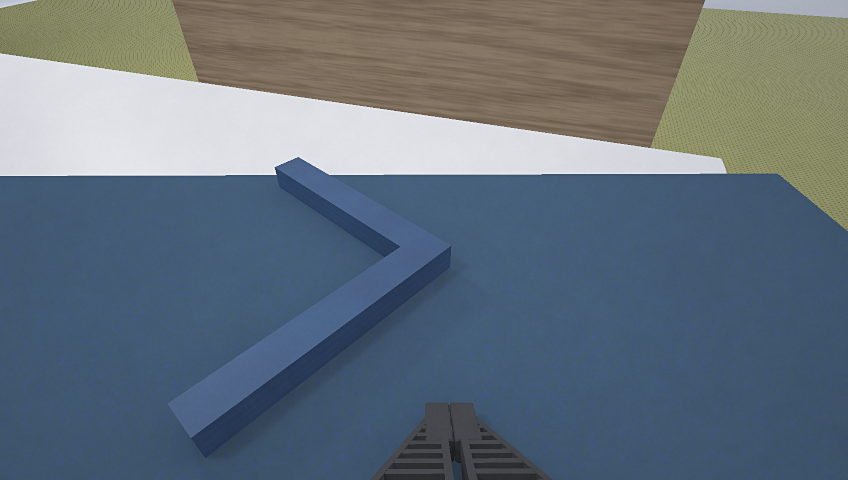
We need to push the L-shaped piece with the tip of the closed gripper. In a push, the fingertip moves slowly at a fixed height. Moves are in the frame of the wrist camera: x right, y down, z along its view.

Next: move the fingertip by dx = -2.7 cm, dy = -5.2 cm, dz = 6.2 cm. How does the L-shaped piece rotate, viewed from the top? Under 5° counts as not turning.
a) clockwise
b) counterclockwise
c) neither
b

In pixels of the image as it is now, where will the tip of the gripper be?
(389, 262)
